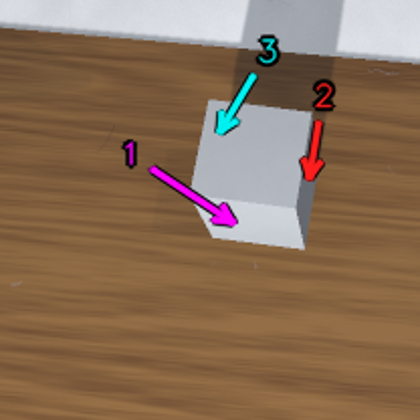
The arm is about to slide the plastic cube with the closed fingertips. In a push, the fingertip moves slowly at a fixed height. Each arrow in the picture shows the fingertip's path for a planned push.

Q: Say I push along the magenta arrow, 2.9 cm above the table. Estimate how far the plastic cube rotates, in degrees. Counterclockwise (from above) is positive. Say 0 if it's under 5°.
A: 41
